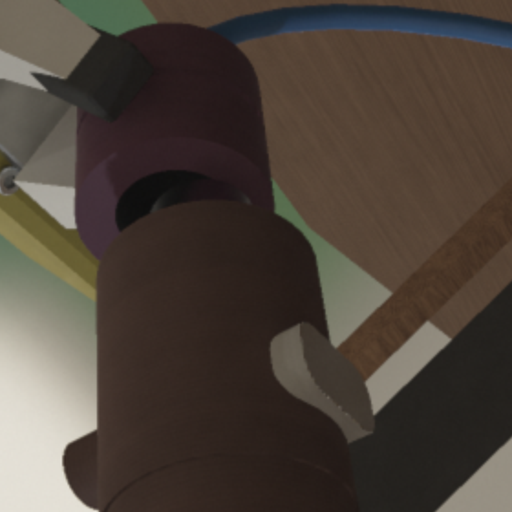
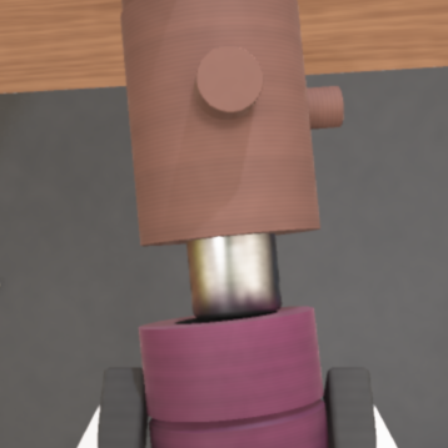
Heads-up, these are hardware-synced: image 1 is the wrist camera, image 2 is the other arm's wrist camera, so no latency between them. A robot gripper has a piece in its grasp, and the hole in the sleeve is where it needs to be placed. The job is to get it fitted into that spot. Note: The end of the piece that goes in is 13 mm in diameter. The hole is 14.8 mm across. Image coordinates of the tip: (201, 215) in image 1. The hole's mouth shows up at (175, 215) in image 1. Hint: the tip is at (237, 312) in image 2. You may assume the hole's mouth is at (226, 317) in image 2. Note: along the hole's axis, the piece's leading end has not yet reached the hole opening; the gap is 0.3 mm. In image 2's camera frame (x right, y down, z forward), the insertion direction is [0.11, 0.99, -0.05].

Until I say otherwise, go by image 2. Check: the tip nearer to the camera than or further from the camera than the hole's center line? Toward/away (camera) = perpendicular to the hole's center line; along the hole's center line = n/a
Further
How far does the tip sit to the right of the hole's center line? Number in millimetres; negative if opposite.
1.7
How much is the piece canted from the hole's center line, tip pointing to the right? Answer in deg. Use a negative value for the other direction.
-1
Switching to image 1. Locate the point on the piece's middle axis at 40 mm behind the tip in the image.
(226, 488)
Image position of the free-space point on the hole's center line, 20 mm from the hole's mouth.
(181, 337)
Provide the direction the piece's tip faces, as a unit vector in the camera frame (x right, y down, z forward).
[-0.07, -0.77, 0.64]
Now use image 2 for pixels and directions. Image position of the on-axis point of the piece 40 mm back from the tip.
(212, 42)
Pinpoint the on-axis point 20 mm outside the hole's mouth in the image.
(211, 177)
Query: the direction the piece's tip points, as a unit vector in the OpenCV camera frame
[0.09, 0.99, -0.05]
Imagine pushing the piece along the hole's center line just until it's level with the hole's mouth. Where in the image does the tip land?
(237, 314)
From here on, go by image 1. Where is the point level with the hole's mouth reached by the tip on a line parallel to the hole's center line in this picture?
(201, 214)
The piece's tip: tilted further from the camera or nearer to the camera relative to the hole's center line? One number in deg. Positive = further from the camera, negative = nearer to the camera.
-1
